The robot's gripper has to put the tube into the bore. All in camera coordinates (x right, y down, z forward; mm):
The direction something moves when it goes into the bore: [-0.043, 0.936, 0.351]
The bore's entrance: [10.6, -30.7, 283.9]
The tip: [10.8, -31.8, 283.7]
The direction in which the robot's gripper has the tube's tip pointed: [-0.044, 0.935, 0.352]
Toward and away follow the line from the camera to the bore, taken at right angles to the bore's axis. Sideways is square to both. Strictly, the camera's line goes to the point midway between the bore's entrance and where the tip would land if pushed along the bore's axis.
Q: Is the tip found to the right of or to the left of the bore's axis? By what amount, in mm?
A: 0.2 mm right
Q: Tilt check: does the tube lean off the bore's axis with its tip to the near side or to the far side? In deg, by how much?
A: 0.1° to the far side
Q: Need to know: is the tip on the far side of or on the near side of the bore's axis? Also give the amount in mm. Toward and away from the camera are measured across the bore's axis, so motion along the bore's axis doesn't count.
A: 0.1 mm to the far side
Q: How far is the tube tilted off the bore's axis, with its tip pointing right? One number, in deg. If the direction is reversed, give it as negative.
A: 0.0
